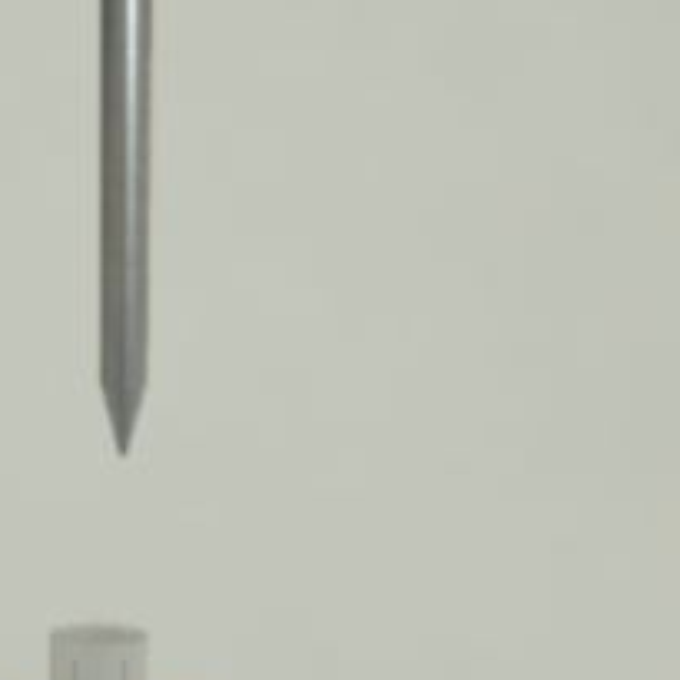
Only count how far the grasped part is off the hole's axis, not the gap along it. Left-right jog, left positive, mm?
1.3 mm
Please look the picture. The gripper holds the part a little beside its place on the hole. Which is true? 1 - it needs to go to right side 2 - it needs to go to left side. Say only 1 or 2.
2
